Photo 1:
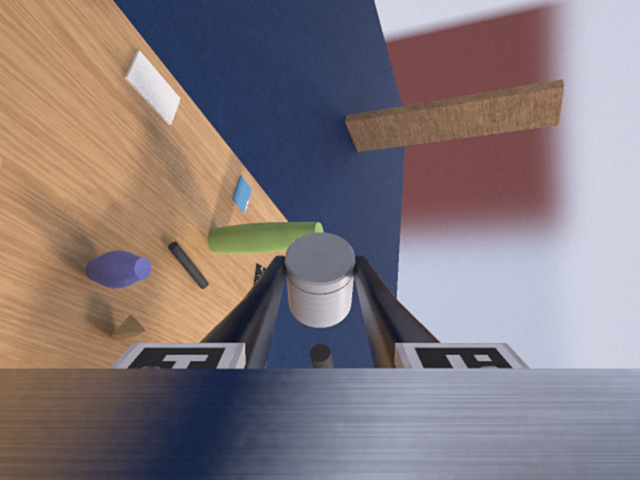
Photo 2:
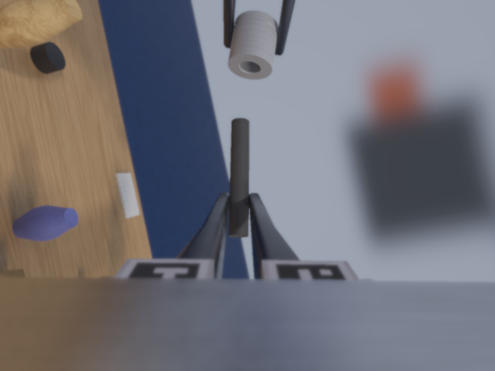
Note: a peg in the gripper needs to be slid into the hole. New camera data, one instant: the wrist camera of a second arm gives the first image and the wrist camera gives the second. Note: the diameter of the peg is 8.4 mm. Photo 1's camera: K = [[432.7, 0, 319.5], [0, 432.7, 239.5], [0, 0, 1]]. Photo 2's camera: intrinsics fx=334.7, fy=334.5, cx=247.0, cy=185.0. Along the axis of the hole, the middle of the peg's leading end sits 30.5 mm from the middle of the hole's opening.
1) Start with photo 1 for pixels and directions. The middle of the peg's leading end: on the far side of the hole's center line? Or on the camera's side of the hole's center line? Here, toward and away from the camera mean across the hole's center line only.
camera's side
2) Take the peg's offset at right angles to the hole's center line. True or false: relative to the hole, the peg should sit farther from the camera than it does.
True
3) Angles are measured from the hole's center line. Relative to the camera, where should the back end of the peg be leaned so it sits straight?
Away from the camera
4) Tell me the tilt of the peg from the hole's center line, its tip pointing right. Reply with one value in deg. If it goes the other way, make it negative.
-7.8
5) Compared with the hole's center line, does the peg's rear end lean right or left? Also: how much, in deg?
7.8° right
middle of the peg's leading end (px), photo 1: [319, 352]
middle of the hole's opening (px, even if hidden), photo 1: [320, 300]
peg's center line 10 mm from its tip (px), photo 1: [323, 366]
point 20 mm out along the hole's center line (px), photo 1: [320, 330]
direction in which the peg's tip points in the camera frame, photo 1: [-0.14, -0.74, -0.66]
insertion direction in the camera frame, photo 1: [0.00, -0.68, -0.73]
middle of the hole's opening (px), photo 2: [249, 67]
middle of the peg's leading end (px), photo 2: [240, 122]
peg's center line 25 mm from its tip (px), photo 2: [239, 173]
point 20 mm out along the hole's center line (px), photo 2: [243, 105]
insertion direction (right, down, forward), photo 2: [0.15, -0.97, 0.21]
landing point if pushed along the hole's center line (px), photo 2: [250, 63]
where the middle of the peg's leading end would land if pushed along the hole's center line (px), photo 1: [319, 309]
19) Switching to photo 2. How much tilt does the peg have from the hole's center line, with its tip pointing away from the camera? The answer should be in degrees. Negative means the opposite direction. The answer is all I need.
5.7
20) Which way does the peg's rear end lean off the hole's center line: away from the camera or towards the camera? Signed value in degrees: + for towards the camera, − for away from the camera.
5.7
